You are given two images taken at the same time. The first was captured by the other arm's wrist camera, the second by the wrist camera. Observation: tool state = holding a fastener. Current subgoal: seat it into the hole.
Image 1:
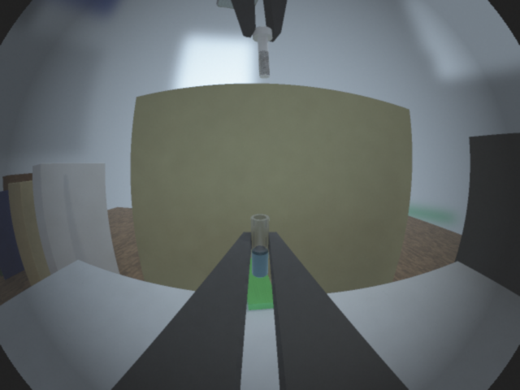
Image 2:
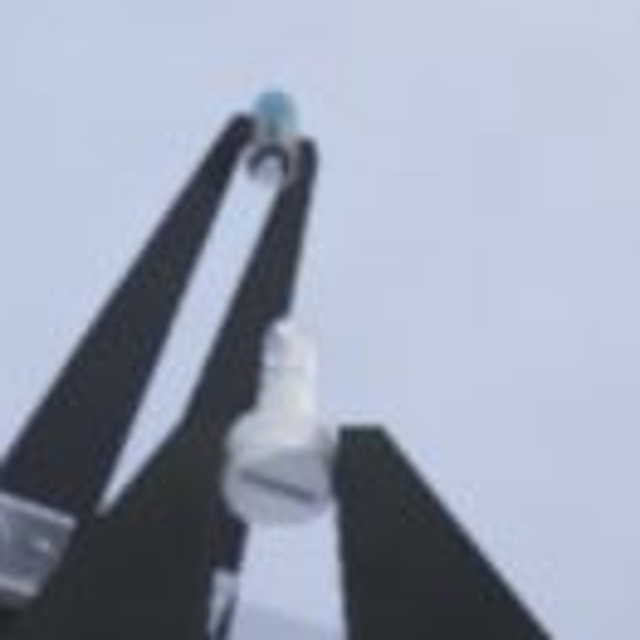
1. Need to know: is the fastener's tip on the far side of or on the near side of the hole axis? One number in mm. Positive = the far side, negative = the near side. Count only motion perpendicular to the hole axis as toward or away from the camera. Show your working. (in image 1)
Image 1: tip at (264, 76), hole at (260, 217)
Image 2: tip at (291, 339), hole at (271, 164)
Let g be the gap along the axis, d the offset away from image 1's camera, and s the offset to the right in image 1
s ≈ 2.0 mm
In image 1 it looks 61.9 mm out along the axis: 0.93 g + 0.36 d = 61.9
In image 2 it looks 17.8 mm out along the axis: 0.3 g - 0.9 d + 0.33 s = 17.8
Solving: g = 65.5 mm, d = 2.8 mm
=> +2.8
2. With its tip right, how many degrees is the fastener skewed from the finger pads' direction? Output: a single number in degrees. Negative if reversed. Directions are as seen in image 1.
+3
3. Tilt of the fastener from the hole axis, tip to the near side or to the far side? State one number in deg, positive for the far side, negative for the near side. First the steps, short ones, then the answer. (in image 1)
If it were straight, the fastener would be seen about 112° from end-on
It's seen about 111° from end-on
Its rear end leans 112 - 111 = 1° to the near side, so its tip points to the far side
=> +1
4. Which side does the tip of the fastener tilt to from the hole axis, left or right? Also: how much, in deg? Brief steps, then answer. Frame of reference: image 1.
Tip at (264, 76)
20 mm back along its center line: (262, 41)
If it were straight, that would be at (264, 42)
The difference has a component of 1.7 px left
At about 2.1 px/mm, that's 1.7 / 2.1 = 0.8 mm
Its rear end leans asin(0.8 / 20) = 2° that way, so its tip points right
=> Right, 2°
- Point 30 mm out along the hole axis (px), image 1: (260, 151)
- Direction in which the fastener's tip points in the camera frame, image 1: [0.04, 0.96, 0.26]
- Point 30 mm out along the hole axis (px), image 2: (268, 232)
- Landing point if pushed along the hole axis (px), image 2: (290, 154)
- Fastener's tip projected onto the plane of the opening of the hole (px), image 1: (264, 215)
